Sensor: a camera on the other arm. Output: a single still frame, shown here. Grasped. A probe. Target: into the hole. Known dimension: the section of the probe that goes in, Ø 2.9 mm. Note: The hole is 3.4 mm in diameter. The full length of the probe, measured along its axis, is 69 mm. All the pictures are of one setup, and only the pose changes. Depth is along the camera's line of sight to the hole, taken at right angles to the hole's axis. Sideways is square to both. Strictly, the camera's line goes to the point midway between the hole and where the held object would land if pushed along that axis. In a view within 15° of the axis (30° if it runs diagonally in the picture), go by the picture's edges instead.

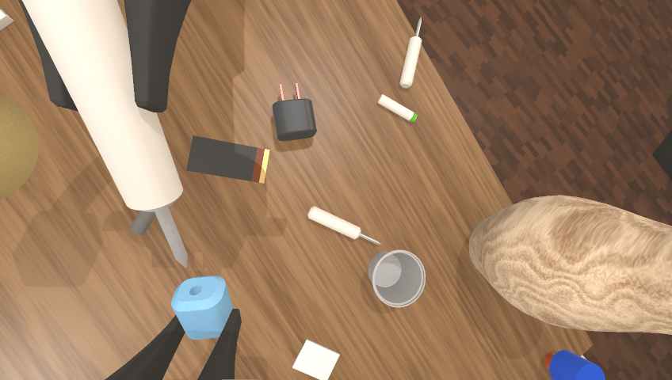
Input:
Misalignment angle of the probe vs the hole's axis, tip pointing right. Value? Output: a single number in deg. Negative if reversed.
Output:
0
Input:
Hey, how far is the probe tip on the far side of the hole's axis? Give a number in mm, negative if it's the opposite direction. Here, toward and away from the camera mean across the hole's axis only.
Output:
0
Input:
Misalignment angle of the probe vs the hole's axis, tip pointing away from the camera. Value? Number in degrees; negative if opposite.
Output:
0

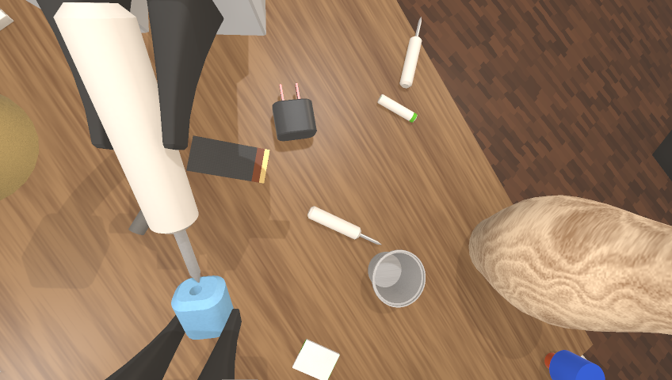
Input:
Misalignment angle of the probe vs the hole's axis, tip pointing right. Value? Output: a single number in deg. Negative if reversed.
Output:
-1
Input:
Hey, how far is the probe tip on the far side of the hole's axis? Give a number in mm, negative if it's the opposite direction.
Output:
+2
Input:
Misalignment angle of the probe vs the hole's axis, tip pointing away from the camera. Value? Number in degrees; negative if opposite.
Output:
-1

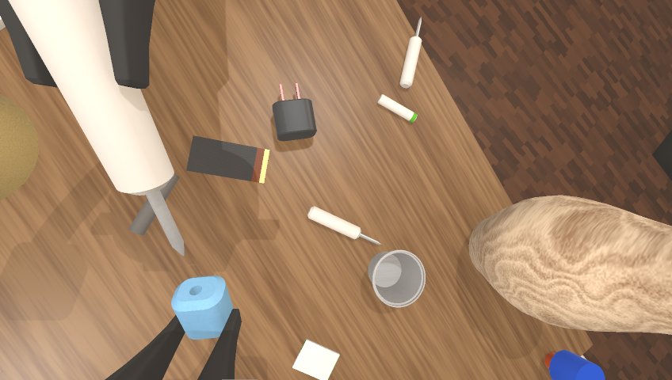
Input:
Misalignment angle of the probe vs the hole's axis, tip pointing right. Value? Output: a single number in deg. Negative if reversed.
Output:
+2
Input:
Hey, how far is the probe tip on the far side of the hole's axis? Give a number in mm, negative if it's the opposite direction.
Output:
+1
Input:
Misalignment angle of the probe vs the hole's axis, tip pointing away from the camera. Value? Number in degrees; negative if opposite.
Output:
-2

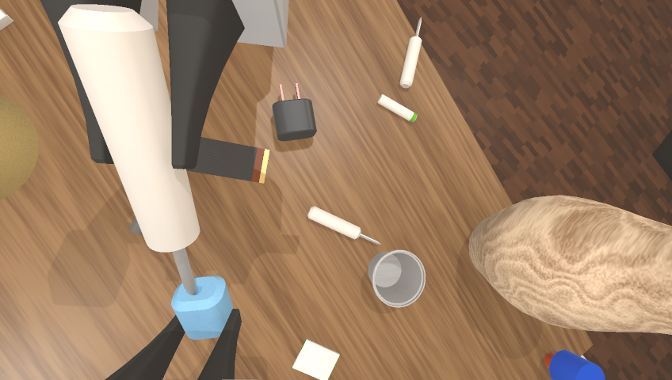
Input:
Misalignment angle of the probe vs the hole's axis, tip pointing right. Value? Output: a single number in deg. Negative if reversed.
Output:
-3
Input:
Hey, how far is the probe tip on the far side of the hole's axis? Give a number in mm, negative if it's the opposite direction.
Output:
-1
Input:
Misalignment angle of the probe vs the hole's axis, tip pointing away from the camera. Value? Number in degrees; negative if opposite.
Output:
+4

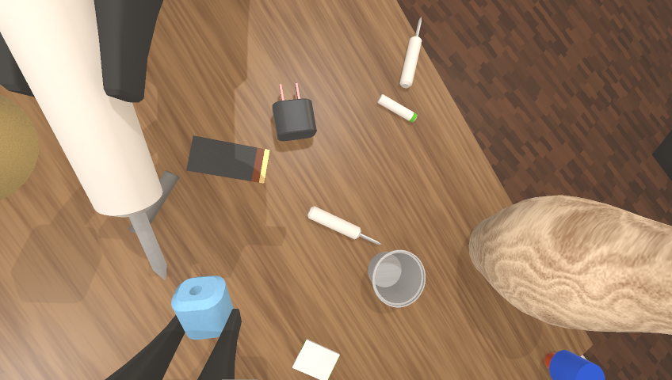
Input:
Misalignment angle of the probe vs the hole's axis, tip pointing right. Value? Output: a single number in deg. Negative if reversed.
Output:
-2
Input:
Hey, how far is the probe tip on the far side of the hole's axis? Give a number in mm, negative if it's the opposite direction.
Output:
-5

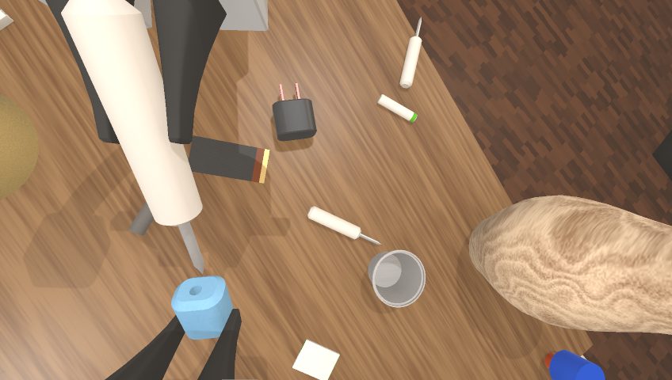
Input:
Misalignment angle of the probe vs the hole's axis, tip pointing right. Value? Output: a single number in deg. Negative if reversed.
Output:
0
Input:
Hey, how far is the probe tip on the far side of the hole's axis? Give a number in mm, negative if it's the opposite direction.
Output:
+5
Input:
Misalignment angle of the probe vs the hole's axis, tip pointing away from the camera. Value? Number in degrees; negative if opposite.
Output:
0

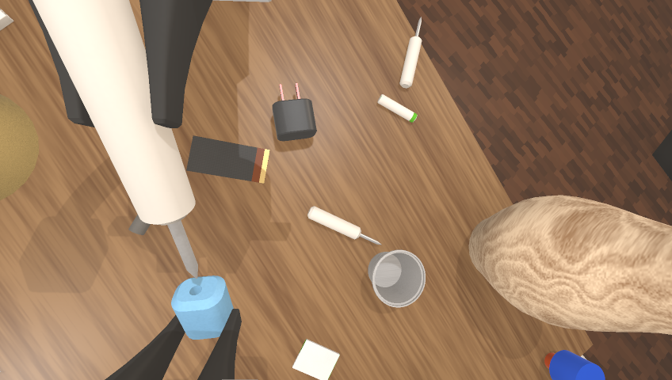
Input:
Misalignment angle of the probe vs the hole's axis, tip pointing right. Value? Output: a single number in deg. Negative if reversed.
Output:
0
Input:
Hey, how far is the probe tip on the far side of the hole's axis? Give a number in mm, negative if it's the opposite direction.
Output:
-3
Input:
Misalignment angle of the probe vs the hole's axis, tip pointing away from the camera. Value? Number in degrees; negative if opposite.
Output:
0

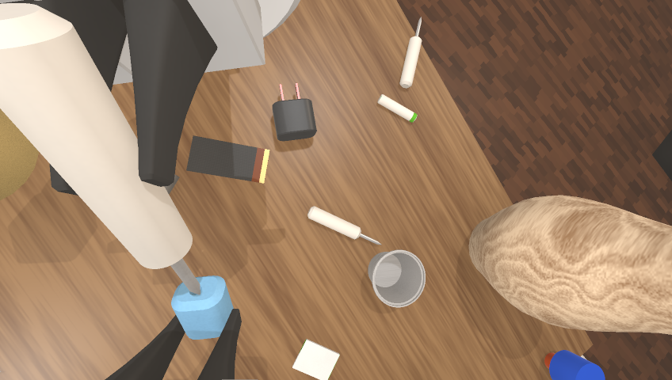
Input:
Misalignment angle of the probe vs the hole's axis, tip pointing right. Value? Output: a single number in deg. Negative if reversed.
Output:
+6
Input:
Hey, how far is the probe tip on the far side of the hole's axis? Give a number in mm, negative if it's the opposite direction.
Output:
-3
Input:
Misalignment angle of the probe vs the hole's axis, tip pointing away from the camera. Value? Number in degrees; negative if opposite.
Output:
+9
